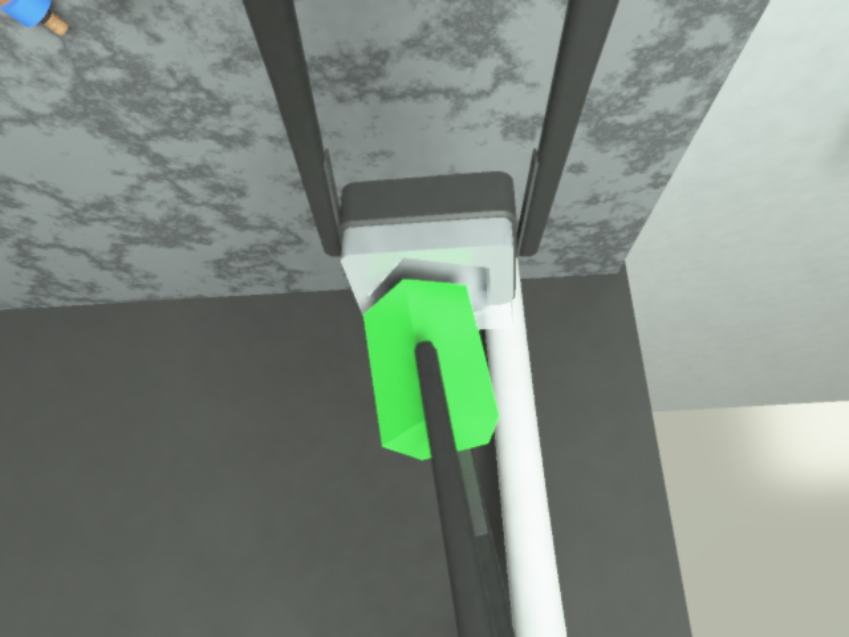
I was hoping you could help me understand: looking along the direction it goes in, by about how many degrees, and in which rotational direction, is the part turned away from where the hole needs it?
10° clockwise

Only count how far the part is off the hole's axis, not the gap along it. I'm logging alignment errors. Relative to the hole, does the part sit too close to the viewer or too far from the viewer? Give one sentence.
It sits too far from the viewer.

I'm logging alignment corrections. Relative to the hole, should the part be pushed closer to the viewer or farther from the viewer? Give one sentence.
It should be pushed closer to the viewer.

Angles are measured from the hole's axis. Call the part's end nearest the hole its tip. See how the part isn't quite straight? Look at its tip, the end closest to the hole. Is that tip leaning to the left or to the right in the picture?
Left

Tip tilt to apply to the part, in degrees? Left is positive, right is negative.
-10°

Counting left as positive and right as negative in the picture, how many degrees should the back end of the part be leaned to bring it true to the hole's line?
10°

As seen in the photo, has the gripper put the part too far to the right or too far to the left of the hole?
It has put it too far to the left.

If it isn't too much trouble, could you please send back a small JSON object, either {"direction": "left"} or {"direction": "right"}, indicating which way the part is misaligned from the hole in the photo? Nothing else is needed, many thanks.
{"direction": "left"}
